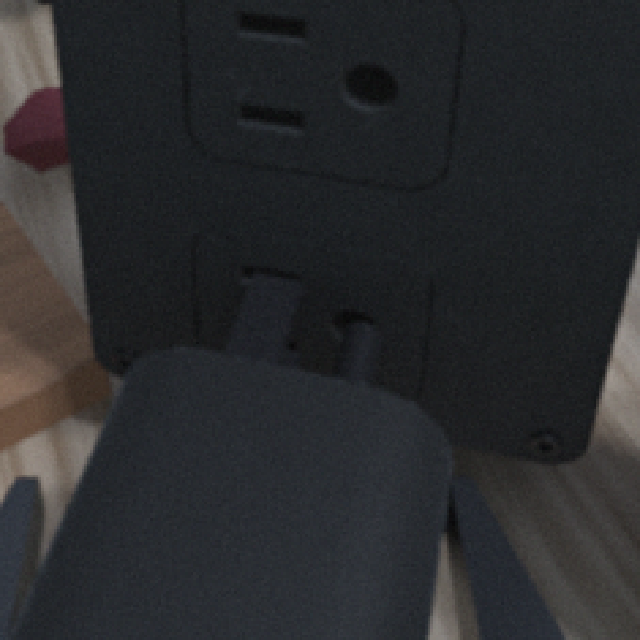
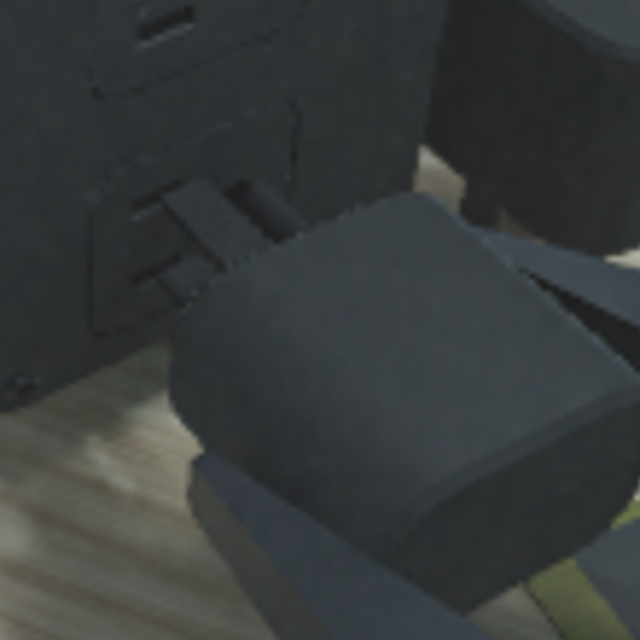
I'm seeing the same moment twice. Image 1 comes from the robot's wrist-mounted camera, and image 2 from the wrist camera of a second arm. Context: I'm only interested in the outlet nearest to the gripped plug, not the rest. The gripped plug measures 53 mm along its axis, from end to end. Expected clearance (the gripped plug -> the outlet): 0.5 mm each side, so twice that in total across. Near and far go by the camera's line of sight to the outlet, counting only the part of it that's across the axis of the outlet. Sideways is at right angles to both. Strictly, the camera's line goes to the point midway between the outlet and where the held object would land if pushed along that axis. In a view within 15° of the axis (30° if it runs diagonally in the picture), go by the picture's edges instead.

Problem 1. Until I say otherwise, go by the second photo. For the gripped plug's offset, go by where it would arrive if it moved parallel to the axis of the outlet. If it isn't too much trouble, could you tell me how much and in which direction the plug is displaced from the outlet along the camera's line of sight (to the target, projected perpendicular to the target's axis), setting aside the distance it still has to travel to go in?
1 mm toward the camera
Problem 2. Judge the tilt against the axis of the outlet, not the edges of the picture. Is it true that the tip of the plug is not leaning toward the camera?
Yes
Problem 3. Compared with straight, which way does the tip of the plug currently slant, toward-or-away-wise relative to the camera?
Away from the camera
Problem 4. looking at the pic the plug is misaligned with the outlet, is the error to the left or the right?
to the right
